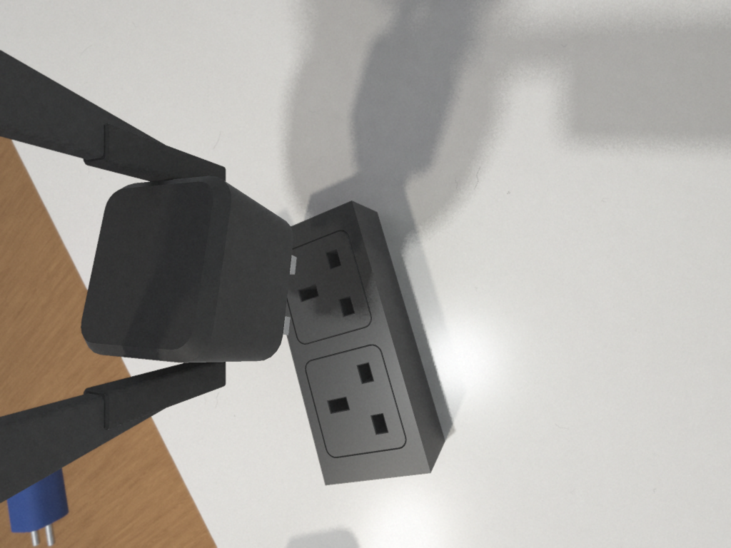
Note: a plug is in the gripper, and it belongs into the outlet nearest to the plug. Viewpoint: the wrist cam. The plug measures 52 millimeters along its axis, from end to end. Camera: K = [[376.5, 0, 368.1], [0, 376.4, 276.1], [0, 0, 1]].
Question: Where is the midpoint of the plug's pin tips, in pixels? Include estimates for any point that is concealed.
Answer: [265, 295]
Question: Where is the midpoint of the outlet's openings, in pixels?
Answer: [321, 288]
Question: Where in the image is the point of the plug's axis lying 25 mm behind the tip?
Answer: [220, 282]
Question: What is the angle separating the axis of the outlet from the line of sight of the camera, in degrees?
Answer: 29
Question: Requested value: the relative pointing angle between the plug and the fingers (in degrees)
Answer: 12
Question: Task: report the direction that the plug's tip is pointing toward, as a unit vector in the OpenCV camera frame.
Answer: [0.31, 0.20, 0.93]
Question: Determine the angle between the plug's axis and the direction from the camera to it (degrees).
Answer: 34
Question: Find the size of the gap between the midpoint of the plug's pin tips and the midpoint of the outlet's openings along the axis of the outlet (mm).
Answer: 34.8
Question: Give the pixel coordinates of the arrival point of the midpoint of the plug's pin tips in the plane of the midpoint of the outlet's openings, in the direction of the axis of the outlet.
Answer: [313, 291]
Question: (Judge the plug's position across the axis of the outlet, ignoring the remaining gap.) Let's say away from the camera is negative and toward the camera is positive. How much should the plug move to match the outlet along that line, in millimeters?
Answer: +4.5 mm
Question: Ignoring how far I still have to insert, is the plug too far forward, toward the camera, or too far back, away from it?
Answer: It's too far back.
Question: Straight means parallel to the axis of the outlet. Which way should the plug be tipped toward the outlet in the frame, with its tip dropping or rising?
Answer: rising
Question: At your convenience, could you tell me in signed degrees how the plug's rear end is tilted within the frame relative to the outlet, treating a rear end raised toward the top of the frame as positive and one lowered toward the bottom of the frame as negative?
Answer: +11°
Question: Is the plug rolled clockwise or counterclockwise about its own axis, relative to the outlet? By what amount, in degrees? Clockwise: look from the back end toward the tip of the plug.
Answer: 17° clockwise
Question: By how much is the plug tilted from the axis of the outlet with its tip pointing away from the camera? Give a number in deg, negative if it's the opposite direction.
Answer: 4
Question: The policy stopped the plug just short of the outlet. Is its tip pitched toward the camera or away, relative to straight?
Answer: Its tip is pitched away from the camera.
